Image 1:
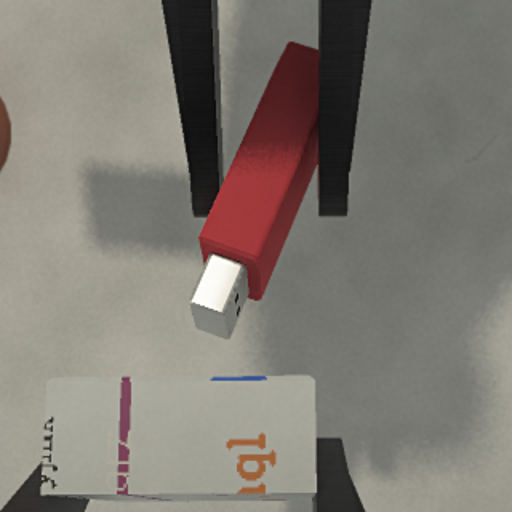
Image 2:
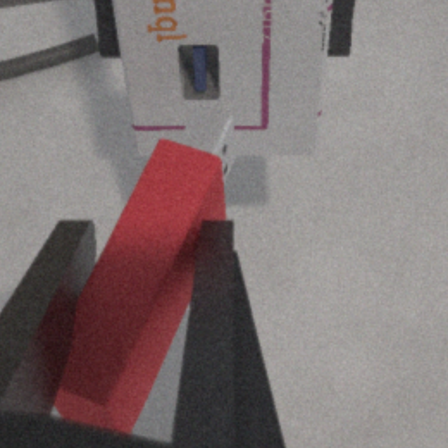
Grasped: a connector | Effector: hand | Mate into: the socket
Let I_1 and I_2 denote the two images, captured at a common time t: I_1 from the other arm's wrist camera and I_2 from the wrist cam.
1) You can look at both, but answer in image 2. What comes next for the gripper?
Tilt the connector's rear end 21° right and 7° to the near side, pivoting on its tip. Move the connector 0.34 cm left. Then push it straight in.
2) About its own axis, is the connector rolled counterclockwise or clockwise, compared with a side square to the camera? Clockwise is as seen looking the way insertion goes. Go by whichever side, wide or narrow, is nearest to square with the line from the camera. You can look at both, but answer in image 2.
counterclockwise
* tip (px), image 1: (209, 322)
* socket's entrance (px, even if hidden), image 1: (228, 401)
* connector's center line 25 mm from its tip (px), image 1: (262, 199)
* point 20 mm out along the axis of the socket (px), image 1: (229, 286)
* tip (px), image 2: (217, 132)
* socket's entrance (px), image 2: (199, 73)
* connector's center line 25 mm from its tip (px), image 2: (158, 256)
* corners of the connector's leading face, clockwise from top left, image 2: (196, 102), (233, 114), (236, 159), (201, 148)
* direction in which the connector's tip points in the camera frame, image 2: [0.37, -0.78, 0.51]
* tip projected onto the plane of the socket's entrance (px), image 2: (218, 73)
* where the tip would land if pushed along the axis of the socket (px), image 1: (208, 401)
